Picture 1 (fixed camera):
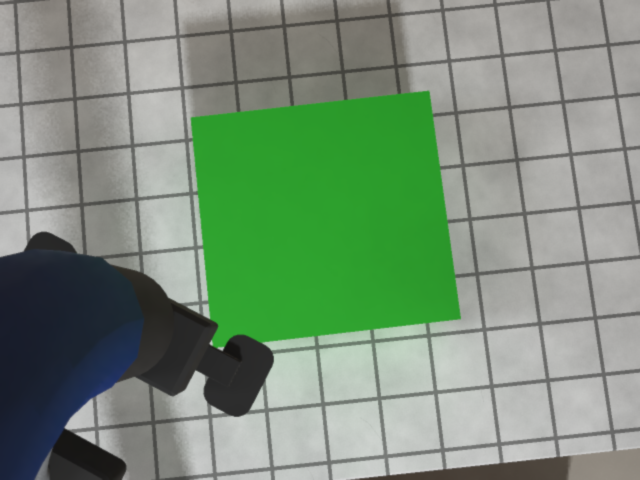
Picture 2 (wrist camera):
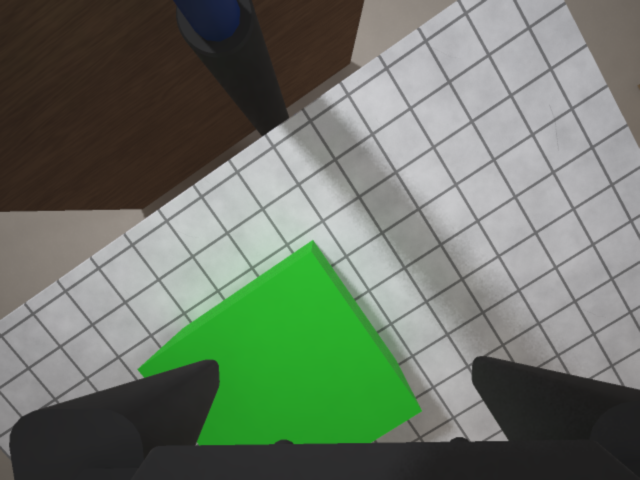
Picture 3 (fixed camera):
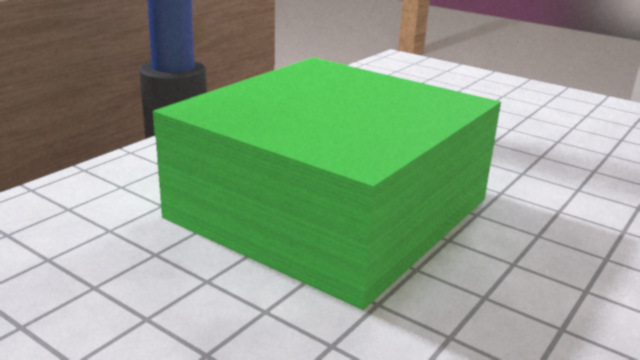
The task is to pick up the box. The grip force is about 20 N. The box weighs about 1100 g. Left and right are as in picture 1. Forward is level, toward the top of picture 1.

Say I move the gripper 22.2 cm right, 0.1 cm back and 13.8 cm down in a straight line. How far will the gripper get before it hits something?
All the way
